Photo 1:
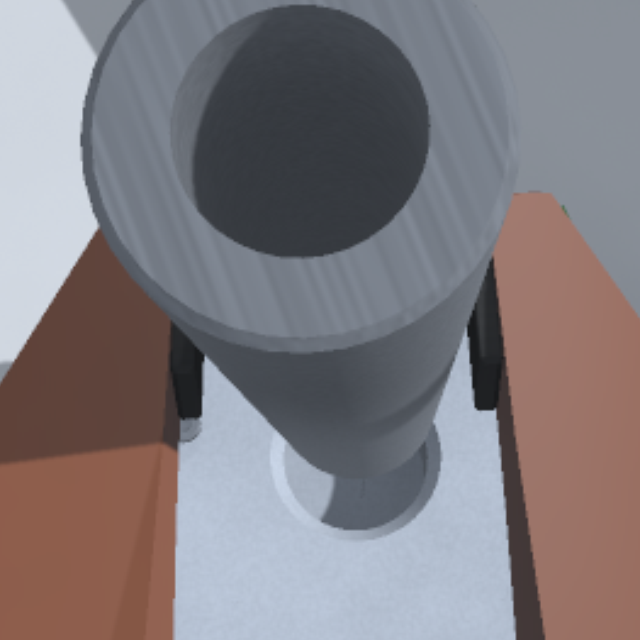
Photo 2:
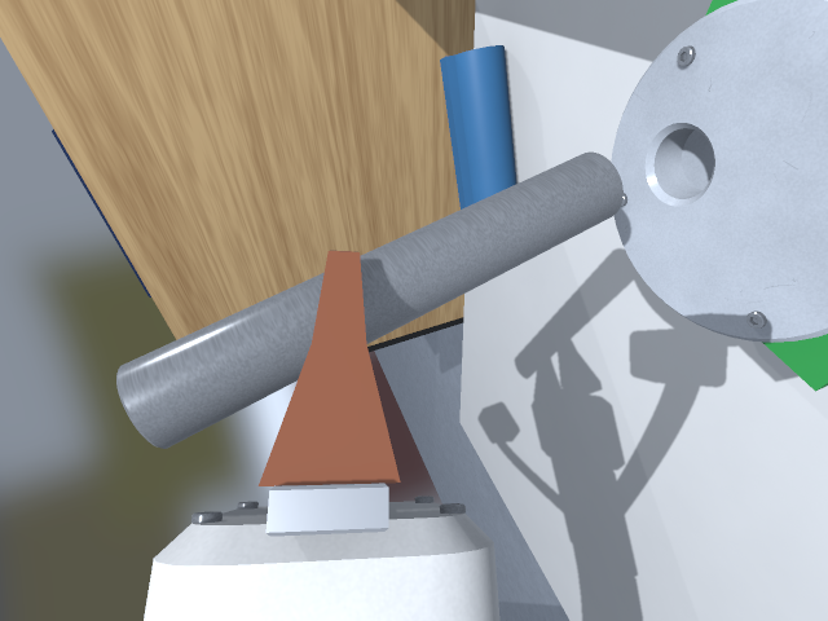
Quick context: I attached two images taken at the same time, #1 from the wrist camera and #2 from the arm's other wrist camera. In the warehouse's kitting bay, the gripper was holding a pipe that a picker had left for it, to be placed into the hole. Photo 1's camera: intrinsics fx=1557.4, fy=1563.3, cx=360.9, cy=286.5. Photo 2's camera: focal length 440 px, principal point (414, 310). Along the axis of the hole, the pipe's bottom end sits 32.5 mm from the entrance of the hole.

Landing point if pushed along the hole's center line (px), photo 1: (355, 456)

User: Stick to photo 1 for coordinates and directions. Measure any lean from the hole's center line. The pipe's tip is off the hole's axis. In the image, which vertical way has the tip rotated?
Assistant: Up

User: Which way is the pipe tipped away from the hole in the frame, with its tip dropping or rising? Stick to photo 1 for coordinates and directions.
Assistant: rising
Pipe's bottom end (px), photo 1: (356, 398)

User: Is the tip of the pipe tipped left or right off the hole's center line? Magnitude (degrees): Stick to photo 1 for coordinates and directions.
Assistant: 1° right
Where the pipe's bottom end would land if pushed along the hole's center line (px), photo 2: (677, 166)
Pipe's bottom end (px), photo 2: (594, 186)
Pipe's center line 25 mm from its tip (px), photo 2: (530, 218)
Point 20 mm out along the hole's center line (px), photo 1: (356, 422)
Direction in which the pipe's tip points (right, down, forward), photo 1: [0.02, 0.16, 0.99]
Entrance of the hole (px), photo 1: (355, 455)
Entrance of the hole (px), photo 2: (677, 165)
